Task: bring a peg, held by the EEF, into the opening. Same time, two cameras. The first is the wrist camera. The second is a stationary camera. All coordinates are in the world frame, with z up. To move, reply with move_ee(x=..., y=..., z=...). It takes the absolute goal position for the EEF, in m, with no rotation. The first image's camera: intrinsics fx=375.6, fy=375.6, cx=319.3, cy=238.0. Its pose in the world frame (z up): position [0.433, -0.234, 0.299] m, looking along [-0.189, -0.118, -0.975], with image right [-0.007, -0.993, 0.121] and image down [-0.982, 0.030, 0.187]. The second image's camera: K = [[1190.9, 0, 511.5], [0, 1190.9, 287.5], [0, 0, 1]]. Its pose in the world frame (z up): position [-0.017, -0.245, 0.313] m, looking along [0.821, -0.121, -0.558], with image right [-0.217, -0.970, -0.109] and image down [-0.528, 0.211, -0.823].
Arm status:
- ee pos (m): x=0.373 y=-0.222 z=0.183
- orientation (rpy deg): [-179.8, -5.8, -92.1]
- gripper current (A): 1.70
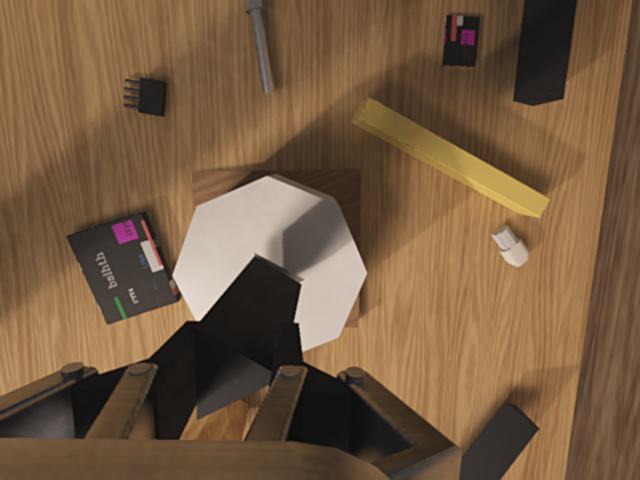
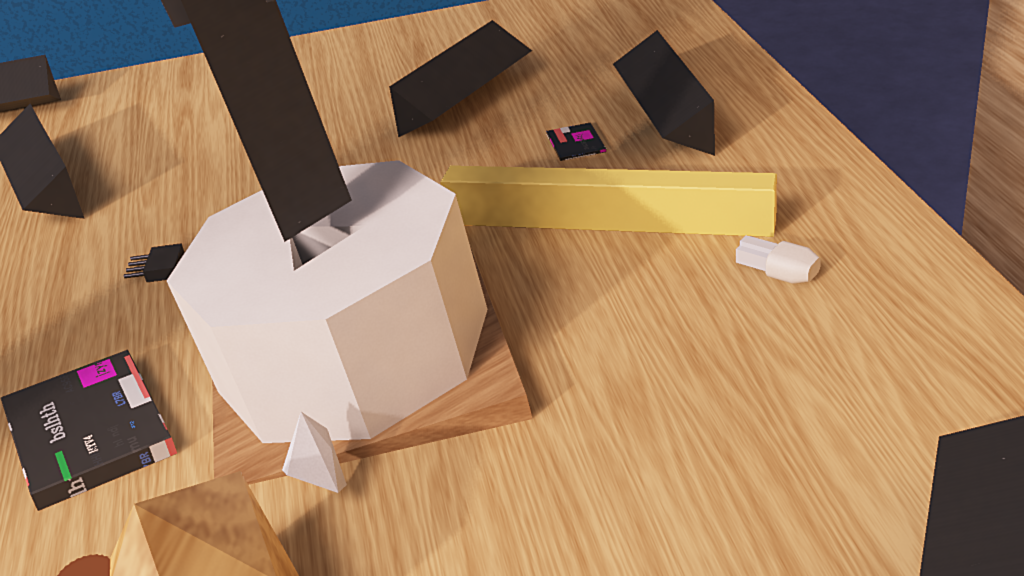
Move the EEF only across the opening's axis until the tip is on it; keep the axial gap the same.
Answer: move_ee(x=0.371, y=-0.222, z=0.183)
